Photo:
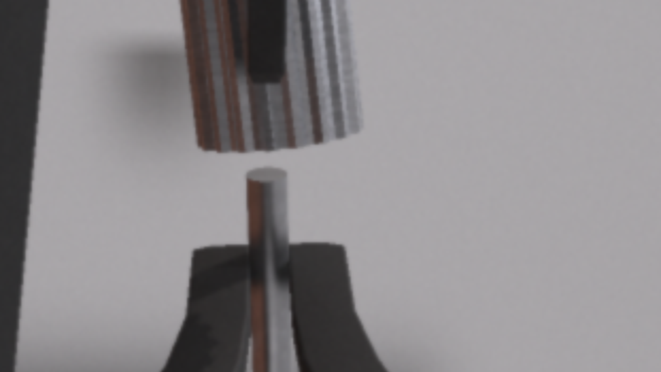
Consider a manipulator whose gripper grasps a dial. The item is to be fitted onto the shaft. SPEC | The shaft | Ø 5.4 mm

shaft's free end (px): (266, 174)
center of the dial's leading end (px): (280, 136)
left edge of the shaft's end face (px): (245, 174)
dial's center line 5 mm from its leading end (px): (275, 95)
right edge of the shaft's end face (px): (287, 173)
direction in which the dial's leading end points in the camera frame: [0.12, 0.99, 0.08]
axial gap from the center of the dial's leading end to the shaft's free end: 7.9 mm
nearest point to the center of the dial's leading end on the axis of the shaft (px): (265, 115)
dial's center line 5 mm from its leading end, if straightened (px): (279, 96)
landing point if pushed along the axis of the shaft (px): (282, 198)
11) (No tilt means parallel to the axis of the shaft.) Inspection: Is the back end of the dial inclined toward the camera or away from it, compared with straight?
The back end is inclined 9° away from the camera.
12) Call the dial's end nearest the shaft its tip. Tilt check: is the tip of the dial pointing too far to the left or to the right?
right
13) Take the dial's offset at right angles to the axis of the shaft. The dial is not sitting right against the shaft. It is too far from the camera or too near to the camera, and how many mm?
Too near to the camera, by 8.7 mm.
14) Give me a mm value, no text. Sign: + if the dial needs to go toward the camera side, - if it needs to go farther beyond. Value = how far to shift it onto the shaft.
-8.7
